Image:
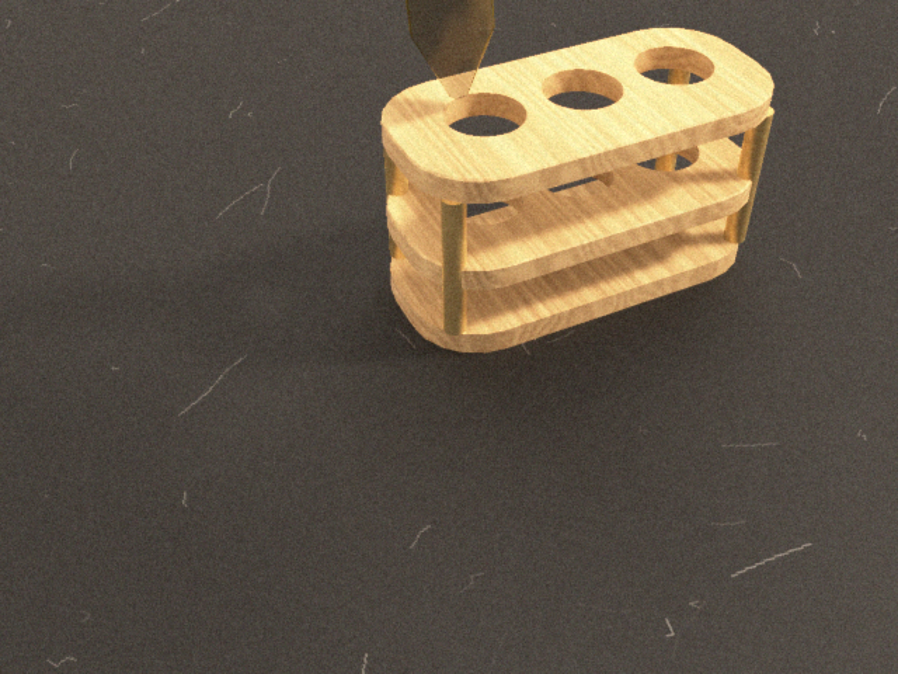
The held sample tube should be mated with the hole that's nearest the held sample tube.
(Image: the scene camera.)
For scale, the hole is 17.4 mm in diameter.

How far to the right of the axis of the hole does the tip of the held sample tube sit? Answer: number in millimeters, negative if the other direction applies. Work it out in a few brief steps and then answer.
Tip at (458, 92), hole at (484, 114)
Gap along the axis ≈ 2.9 mm
Pushed straight in, it lands at (458, 105)
Its miss has a component of 26.2 px left
Scale that way ≈ 4.88 px/mm
Offset = 26.2 / 4.88 = 5.4 mm
So: -5.4

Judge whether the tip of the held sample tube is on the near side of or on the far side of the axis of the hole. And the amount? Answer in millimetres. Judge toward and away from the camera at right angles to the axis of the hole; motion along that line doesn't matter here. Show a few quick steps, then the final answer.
Tip at (458, 92), hole at (484, 114)
Gap along the axis ≈ 2.9 mm
Pushed straight in, it lands at (458, 105)
Its miss has a component of 8.7 px to the far side
Scale that way ≈ 2.5 px/mm
Offset = 8.7 / 2.5 = 3.5 mm
So: Far side, 3.5 mm

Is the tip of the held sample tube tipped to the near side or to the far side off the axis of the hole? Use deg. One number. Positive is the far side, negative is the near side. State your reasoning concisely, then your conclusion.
If it were straight, the held sample tube would be seen about 61° from end-on
It's seen about 56° from end-on
Its top leans 61 - 56 = 5° to the near side, so its tip points to the far side
So: 5

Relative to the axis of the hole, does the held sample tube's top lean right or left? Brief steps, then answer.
Tip at (458, 92)
10 mm back along its center line: (454, 49)
If it were straight, that would be at (458, 47)
The difference has a component of 3.9 px left
At about 5.06 px/mm, that's 3.9 / 5.06 = 0.8 mm
Its top leans asin(0.8 / 10) = 5° that way, so its tip points right
So: Left
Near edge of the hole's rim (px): (484, 136)
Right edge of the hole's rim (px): (527, 114)
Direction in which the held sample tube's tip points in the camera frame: [0.09, 0.68, 0.73]
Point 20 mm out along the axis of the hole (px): (485, 21)
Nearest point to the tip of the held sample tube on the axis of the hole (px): (484, 101)
